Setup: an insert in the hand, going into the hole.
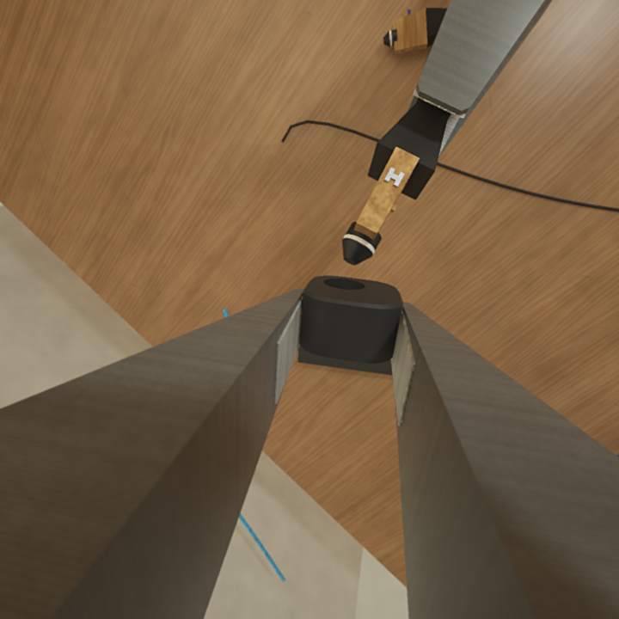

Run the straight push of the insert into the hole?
No. Tilt the insert's back end 21° left and 27° to the near side, pivoting on its leading end. Move the insert 1 mm left and 9 mm to the near side. Then push it straight in.

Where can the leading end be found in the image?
(349,261)

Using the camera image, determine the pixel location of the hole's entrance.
(344,283)

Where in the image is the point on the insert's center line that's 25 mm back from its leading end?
(386,195)

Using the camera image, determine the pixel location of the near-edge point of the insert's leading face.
(351,260)

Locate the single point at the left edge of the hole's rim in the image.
(323,281)

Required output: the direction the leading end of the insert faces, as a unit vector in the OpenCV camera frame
[-0.48, 0.87, -0.10]

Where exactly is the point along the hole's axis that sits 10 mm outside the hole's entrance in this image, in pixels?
(348,250)

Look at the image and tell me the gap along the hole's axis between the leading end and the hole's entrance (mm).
5

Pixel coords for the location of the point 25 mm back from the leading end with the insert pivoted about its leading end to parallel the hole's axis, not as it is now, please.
(360,177)

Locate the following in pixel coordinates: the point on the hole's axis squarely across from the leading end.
(346,267)
